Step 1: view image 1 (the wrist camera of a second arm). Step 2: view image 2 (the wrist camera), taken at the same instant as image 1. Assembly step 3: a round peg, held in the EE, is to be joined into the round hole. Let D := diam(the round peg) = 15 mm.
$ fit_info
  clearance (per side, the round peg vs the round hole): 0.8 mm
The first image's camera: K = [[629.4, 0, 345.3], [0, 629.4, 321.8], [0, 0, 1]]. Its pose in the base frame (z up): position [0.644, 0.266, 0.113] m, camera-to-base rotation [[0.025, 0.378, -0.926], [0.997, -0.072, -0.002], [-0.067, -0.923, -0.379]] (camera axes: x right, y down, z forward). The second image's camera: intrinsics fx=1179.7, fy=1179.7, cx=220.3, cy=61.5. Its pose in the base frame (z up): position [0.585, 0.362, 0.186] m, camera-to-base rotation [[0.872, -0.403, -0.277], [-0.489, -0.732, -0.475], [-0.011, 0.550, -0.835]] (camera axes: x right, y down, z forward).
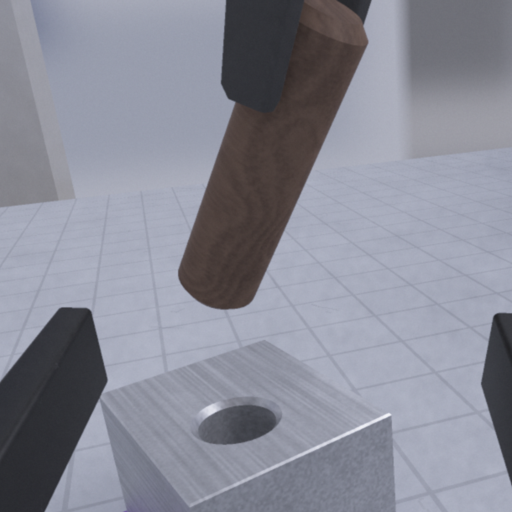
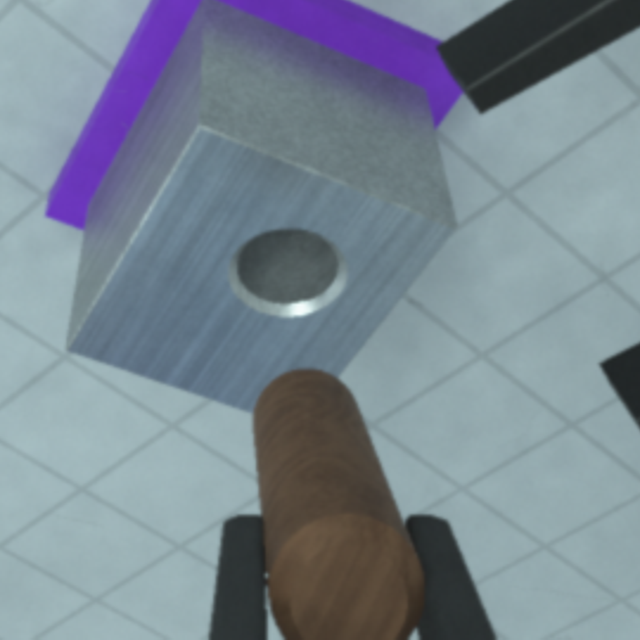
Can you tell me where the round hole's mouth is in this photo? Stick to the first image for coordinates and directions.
[236, 419]
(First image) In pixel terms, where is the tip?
[214, 289]
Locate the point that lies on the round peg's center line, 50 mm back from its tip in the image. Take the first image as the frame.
[314, 35]
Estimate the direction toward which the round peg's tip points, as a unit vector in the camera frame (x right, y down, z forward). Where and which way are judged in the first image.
[-0.41, 0.71, 0.57]
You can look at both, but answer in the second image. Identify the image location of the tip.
[305, 417]
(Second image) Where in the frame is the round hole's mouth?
[287, 273]
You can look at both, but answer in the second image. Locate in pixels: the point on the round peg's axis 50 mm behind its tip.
[343, 580]
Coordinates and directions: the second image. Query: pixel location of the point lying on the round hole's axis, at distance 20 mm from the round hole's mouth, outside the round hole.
[292, 368]
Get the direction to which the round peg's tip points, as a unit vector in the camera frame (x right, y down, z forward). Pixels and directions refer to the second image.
[0.00, -0.02, 1.00]
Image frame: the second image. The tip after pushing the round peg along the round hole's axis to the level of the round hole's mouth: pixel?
[296, 270]
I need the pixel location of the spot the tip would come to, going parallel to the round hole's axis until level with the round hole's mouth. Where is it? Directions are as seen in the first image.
[235, 422]
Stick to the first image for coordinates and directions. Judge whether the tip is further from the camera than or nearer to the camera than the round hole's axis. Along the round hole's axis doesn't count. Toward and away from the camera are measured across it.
Nearer
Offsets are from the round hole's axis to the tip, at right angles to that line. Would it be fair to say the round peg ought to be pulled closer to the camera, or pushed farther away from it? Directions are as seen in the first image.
pushed
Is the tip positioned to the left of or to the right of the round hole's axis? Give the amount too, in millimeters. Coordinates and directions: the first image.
Left, 0.4 mm
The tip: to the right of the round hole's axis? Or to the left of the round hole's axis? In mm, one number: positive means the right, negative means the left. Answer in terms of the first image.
-0.4
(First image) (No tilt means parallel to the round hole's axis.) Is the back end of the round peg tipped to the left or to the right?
right
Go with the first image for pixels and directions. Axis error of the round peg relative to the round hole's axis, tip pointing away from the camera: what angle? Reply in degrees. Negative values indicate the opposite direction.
+23
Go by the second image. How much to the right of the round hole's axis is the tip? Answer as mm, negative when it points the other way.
+1.4
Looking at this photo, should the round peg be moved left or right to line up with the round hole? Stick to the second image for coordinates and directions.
It should be moved left.
